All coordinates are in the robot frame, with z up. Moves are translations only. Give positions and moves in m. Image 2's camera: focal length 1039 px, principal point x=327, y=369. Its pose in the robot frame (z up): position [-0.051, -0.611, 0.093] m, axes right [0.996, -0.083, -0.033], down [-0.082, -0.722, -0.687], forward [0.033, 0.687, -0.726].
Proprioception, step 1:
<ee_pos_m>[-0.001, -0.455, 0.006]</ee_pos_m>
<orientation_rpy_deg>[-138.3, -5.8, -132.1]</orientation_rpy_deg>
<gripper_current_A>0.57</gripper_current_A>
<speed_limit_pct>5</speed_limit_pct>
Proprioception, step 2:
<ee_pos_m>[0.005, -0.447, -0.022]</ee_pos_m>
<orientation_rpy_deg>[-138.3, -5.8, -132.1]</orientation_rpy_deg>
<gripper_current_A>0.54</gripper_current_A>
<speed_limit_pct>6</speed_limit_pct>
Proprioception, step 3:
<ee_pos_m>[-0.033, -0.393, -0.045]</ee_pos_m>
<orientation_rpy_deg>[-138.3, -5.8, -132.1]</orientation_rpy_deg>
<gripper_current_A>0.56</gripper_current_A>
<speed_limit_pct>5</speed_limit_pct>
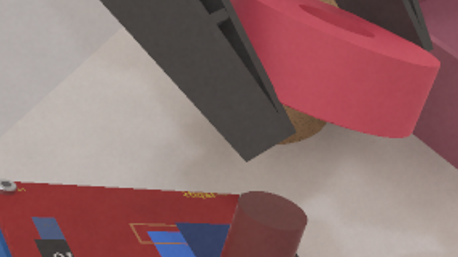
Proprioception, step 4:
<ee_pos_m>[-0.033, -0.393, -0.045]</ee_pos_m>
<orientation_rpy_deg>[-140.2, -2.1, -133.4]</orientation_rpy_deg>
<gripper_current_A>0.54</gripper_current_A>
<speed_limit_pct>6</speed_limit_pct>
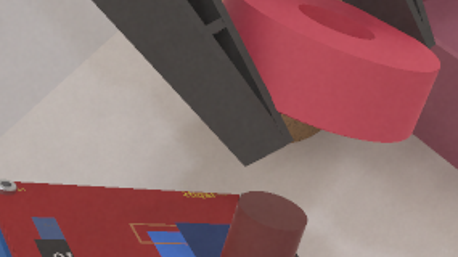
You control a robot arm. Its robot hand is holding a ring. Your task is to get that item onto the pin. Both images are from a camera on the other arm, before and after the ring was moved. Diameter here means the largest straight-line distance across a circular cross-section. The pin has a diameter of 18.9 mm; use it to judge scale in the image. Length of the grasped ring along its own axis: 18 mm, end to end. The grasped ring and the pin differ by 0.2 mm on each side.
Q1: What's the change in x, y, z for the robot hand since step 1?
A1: [-0.032, 0.062, -0.051]

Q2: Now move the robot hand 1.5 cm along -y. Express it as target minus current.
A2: [0.000, -0.015, 0.000]
